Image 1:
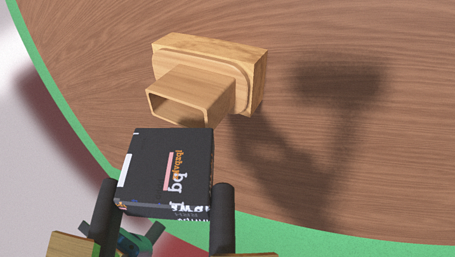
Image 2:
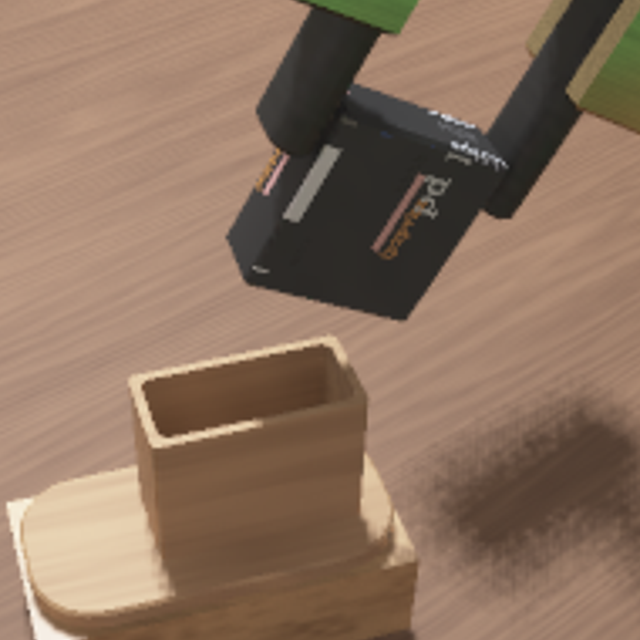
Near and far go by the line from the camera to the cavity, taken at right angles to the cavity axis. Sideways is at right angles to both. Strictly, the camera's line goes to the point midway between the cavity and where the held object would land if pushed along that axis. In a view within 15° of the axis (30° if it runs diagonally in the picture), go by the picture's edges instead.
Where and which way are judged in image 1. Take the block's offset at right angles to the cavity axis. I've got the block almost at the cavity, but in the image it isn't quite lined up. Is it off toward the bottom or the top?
bottom
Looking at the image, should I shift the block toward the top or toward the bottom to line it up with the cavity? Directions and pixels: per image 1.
Shift it toward the top of the image.
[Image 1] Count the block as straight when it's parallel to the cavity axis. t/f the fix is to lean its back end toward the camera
false
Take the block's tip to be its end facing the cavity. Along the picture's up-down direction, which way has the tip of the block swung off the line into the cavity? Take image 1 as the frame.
Upward
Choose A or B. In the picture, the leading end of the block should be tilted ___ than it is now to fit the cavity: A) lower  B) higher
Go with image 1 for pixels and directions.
A
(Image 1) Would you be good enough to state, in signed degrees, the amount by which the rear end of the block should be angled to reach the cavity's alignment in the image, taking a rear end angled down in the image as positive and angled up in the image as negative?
-23°
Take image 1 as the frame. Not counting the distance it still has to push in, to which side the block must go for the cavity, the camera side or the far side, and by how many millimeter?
To the far side, 11.8 mm.
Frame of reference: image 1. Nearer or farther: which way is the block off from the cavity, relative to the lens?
Nearer
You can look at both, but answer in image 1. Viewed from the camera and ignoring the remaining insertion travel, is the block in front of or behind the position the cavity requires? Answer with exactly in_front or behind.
in_front
